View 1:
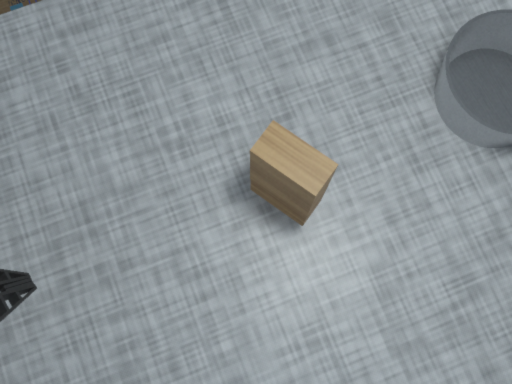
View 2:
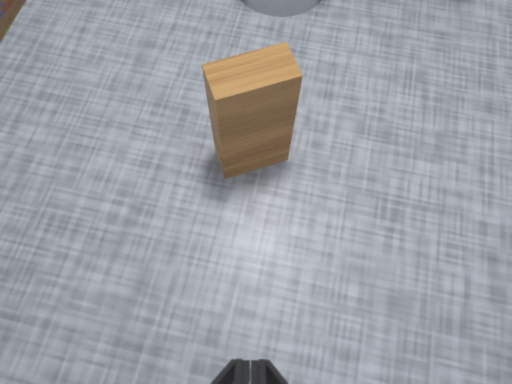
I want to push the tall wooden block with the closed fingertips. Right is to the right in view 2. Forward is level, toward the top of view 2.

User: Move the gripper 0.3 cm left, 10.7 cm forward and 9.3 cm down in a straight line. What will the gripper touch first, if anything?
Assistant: Nothing
